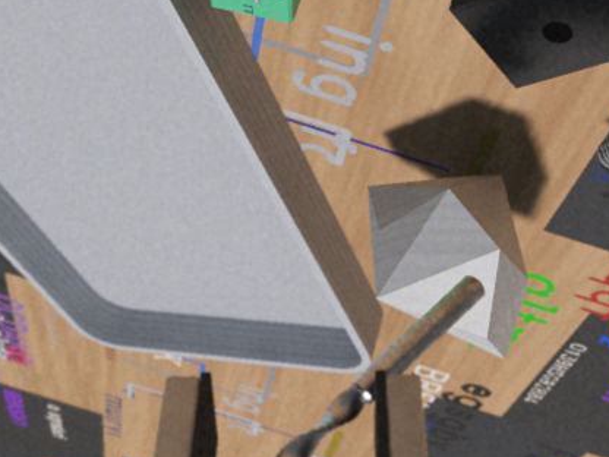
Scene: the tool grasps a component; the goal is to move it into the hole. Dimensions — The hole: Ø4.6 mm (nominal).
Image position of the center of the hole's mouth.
(557, 32)
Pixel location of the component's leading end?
(476, 284)
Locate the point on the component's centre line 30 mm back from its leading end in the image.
(327, 424)
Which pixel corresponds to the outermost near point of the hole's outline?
(560, 22)
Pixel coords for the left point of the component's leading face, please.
(466, 275)
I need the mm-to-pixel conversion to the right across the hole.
6.8
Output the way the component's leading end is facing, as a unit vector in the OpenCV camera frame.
[0.70, -0.63, 0.34]
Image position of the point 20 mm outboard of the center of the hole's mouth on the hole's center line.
(533, 140)
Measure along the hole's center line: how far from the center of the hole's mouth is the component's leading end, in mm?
38.2 mm
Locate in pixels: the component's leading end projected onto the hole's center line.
(509, 249)
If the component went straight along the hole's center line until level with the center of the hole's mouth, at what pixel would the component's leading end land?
(525, 77)
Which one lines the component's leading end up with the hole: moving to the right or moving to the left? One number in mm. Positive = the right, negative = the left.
+3.3
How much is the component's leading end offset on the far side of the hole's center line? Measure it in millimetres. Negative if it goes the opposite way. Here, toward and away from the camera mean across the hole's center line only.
+11.3
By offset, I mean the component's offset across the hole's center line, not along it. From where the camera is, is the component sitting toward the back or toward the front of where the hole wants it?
back
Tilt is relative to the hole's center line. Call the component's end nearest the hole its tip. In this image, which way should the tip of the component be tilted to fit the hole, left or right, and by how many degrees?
Left, 30 degrees
